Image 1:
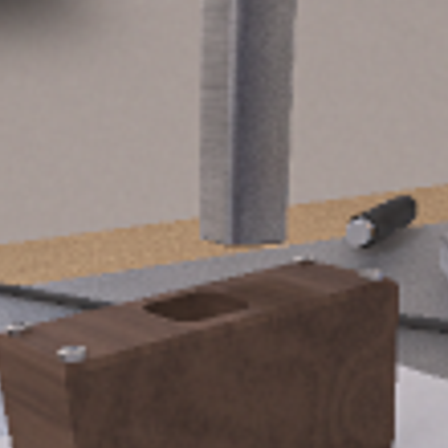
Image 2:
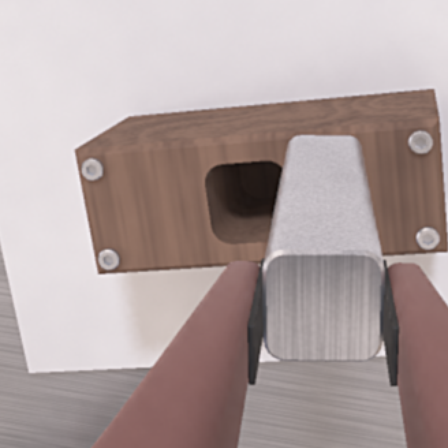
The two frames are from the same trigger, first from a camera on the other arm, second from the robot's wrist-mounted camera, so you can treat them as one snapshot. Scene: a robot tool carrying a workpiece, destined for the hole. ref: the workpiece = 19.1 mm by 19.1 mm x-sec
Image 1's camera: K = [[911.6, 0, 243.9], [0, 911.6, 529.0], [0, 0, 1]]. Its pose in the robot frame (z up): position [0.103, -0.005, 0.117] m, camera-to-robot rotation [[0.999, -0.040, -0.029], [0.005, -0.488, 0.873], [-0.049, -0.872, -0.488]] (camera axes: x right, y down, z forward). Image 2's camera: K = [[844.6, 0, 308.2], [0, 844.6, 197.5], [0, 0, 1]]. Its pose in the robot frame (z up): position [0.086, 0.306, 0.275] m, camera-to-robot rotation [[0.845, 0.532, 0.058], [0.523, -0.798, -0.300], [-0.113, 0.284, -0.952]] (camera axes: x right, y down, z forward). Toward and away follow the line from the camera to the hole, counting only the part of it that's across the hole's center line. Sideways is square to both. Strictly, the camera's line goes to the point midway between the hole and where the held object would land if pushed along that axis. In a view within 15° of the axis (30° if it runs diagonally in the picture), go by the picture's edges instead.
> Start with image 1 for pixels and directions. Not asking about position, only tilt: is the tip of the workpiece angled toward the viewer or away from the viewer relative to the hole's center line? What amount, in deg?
3.3 deg toward
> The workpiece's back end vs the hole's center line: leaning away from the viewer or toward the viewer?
away
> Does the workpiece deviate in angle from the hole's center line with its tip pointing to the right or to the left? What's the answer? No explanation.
left
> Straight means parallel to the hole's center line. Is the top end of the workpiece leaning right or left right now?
Right
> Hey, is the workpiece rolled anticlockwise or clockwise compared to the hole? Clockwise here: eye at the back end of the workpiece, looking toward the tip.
clockwise
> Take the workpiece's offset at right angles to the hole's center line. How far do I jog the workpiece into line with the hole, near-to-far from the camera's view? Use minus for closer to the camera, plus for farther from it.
-21.8 mm
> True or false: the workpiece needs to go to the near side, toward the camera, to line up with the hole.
True
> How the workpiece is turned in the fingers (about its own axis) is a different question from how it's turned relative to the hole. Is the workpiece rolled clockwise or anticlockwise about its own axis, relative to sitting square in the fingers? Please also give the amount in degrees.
0.0 deg
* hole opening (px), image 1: (197, 305)
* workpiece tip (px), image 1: (242, 240)
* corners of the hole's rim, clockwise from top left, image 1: (133, 306), (207, 288), (261, 305), (185, 325)
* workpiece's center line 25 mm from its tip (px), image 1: (245, 140)
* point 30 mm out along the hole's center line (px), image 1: (187, 181)
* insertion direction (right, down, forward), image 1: [0.05, 0.87, 0.49]
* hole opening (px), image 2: (249, 203)
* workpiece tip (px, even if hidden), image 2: (324, 171)
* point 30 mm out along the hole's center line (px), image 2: (226, 238)
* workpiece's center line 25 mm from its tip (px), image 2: (324, 197)
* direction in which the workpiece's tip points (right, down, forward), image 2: [0.02, -0.27, 0.96]
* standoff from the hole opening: 11.0 mm
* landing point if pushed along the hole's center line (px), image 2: (328, 161)
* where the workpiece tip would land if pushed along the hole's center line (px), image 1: (244, 281)
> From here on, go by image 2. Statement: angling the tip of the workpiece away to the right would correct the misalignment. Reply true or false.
true
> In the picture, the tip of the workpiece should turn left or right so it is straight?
right
